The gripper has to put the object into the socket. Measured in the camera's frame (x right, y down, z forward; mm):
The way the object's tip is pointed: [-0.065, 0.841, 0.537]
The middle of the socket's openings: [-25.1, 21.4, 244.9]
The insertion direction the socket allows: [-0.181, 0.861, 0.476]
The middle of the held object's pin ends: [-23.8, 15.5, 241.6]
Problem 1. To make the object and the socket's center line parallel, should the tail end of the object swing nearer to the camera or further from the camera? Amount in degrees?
Further, 4°
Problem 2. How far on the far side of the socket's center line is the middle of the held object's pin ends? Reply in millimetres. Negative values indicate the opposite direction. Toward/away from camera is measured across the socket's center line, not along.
0
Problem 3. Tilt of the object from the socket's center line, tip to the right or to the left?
Right
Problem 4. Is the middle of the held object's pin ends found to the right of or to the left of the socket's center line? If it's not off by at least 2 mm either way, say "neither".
neither
